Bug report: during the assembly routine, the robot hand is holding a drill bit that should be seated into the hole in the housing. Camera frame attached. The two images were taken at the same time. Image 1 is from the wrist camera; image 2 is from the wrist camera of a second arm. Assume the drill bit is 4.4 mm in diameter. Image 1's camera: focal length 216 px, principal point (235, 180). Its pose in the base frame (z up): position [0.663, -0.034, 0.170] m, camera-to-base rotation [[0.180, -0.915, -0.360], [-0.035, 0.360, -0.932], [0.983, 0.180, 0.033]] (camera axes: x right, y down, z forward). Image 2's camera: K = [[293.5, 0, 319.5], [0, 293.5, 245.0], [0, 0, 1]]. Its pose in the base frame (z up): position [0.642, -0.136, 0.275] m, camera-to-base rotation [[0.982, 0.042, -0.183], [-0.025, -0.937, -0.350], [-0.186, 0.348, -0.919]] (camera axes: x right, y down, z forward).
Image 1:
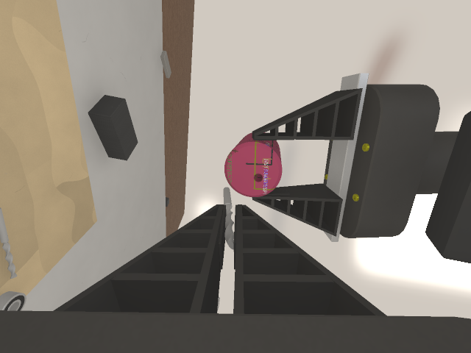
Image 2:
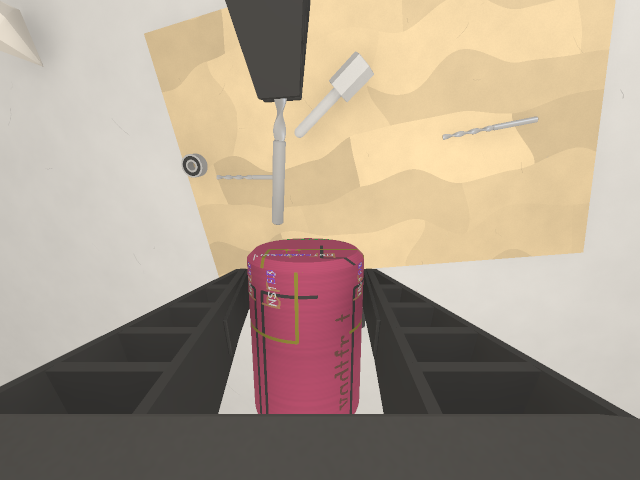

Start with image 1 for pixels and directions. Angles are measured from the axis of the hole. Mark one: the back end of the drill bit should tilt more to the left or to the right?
left
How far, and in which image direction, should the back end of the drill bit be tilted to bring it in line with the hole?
11° to the left
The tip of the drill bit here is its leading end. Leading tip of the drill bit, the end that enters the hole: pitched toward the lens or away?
Away
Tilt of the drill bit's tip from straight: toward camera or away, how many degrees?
Away, 9°
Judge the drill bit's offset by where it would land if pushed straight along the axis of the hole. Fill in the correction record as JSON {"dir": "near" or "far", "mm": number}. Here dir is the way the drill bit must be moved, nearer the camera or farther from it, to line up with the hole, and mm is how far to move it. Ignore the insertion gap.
{"dir": "near", "mm": 14.1}
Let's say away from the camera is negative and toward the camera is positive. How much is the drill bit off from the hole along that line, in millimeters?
-14.1 mm
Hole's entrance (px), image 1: (258, 178)
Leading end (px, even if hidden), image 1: (226, 189)
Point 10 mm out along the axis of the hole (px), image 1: (257, 183)
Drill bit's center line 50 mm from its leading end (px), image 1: (229, 222)
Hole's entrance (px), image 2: (292, 251)
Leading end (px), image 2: (277, 223)
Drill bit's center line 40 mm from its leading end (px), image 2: (280, 110)
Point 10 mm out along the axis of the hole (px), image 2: (291, 220)
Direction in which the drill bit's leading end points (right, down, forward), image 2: [-0.08, 0.89, 0.44]
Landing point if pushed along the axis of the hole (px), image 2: (278, 238)
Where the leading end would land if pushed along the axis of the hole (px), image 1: (228, 186)
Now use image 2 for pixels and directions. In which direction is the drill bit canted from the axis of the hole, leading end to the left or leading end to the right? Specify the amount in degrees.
Left, 3 deg
